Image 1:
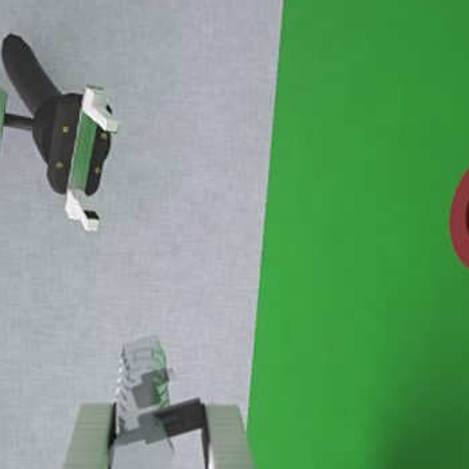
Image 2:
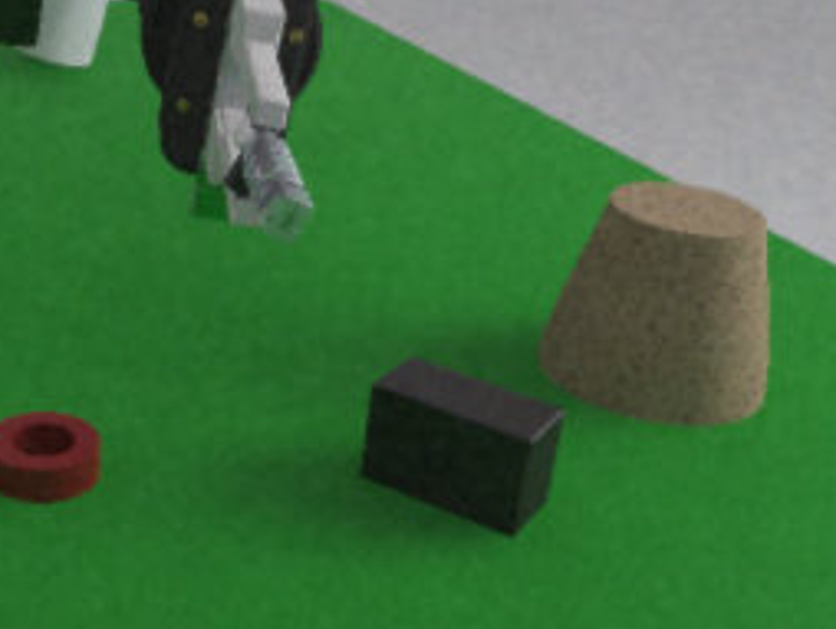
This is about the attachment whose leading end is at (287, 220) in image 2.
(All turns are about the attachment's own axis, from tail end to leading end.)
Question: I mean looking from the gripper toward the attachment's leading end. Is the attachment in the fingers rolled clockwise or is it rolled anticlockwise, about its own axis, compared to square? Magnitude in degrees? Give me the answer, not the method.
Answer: 18° anticlockwise
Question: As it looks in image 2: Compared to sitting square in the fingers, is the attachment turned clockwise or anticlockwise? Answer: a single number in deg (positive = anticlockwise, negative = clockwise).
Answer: -18
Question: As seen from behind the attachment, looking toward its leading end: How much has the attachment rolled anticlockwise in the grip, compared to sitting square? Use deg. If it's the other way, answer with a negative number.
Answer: 18
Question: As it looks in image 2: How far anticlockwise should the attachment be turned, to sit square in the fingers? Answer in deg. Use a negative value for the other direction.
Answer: 18
